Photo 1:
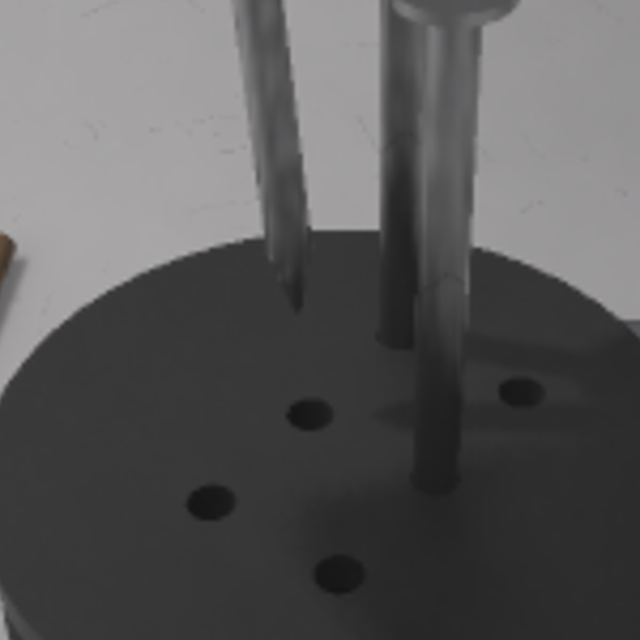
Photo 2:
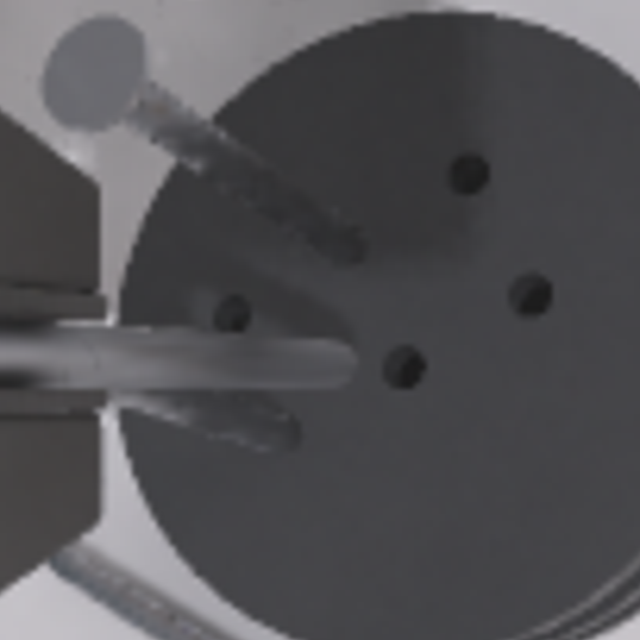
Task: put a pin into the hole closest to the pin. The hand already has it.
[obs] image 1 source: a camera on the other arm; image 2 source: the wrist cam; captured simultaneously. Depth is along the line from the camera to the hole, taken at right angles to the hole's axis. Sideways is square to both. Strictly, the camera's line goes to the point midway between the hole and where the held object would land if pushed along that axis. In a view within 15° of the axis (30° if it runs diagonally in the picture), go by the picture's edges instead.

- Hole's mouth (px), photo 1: x=310, y=414
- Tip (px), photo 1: x=297, y=311
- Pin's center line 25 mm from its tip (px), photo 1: x=263, y=49
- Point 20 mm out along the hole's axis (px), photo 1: x=303, y=247
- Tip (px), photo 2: x=360, y=365
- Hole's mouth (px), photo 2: x=403, y=367
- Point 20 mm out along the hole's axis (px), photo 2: x=324, y=323
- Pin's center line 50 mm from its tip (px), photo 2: x=51, y=355
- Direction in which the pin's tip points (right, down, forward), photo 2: [0.41, 0.00, 0.91]
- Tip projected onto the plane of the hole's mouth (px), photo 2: x=402, y=387
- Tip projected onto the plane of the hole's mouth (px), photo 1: x=301, y=401
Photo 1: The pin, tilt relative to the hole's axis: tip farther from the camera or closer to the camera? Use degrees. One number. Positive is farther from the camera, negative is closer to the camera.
-10
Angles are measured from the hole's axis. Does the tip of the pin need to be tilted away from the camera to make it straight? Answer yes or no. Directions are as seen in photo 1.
yes
